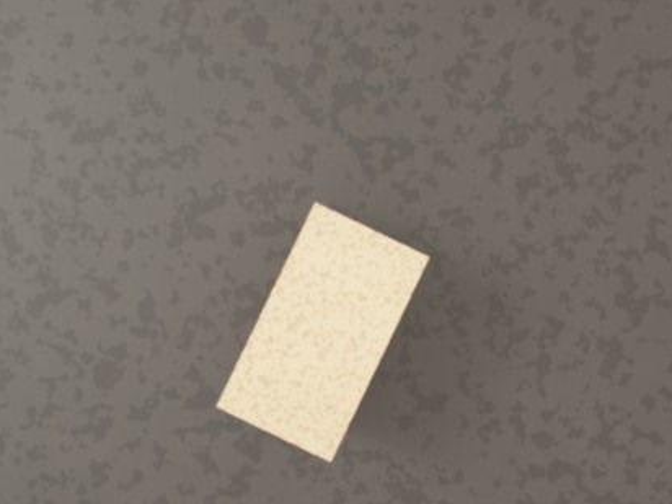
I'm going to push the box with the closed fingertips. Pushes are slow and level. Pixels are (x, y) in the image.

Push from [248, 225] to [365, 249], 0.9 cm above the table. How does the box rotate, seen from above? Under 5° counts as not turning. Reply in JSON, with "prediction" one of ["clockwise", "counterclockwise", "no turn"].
{"prediction": "clockwise"}
